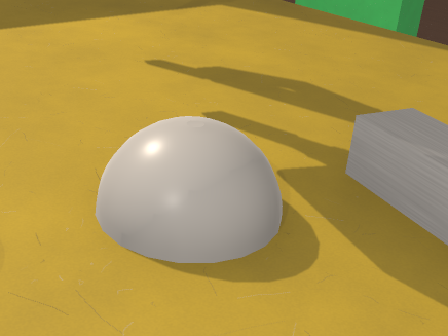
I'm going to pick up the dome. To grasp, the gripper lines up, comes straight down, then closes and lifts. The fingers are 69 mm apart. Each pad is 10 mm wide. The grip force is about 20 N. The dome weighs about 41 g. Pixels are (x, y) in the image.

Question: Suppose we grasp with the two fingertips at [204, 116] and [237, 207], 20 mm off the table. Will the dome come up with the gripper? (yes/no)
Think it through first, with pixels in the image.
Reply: Way in: clear.
The fingers overlap it by 11 mm from their tips.
They meet a corner or a slope.
That's too steep for friction to hold.
Answer: no
